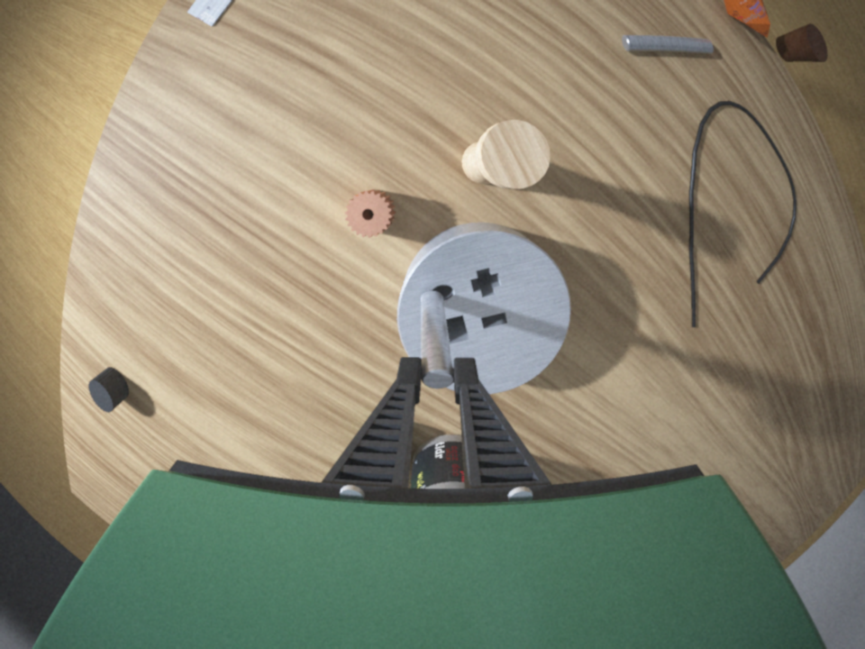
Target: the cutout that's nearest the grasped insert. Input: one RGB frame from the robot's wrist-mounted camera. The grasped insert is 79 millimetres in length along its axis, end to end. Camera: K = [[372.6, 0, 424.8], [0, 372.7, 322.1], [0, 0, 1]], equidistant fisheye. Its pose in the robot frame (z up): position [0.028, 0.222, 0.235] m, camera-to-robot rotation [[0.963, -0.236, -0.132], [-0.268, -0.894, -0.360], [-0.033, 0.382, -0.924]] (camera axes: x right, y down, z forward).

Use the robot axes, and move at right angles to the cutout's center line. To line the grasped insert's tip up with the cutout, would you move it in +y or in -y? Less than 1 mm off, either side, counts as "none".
none
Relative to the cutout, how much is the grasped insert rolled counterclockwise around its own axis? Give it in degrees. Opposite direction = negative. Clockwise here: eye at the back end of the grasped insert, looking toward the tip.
-15
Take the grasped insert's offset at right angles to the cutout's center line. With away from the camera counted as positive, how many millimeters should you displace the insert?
-1.6 mm
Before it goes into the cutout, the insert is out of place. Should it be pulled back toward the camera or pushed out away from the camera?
Pulled back
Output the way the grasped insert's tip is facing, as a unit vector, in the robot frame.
[-0.03, 0.07, -1.00]
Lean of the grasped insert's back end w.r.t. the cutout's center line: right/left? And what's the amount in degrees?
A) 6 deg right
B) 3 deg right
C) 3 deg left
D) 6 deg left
B
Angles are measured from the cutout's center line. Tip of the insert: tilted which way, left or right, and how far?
3° to the left
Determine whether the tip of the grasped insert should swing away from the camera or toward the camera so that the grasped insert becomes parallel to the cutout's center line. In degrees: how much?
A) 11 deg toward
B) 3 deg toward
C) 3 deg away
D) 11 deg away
C
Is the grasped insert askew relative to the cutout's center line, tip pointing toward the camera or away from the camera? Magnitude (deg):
3 deg toward
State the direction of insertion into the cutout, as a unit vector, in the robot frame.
[0.00, 0.00, -1.00]
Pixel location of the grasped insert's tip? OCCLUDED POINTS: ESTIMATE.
(431,297)
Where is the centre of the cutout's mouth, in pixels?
(442,293)
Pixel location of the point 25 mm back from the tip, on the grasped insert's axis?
(433,317)
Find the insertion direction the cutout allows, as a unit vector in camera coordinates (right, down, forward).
[0.03, -0.38, 0.92]
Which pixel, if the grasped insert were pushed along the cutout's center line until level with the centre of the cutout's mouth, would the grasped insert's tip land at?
(431,296)
